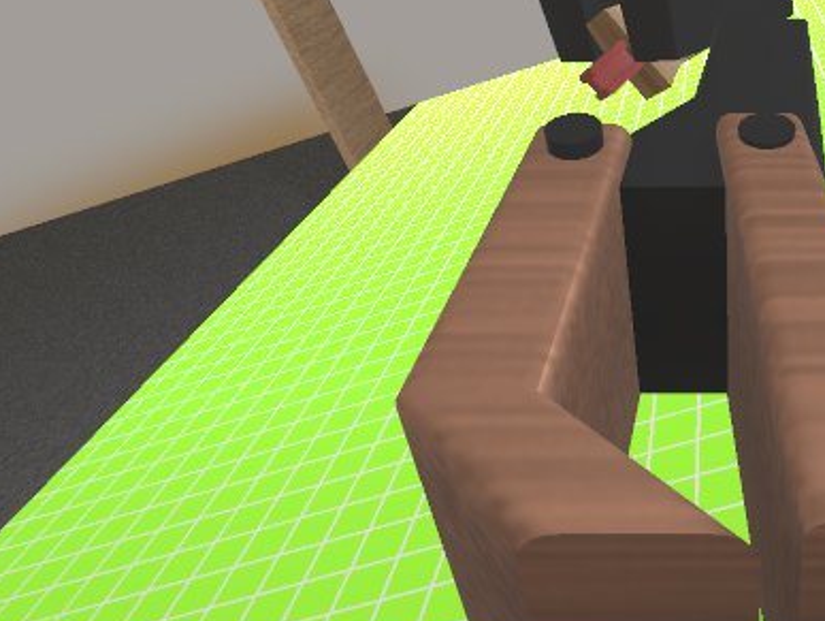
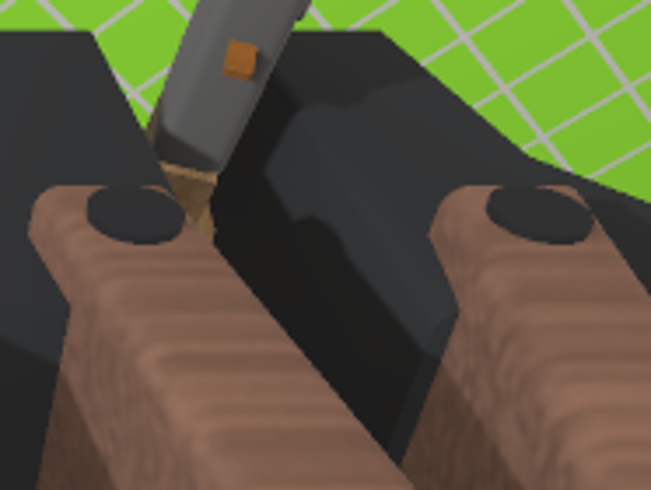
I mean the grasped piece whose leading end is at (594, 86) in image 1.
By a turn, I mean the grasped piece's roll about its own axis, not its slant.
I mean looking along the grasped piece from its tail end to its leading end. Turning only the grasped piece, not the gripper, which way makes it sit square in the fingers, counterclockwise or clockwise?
Counterclockwise
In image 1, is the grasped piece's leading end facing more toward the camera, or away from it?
Toward
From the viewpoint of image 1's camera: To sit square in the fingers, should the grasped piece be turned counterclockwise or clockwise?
Clockwise
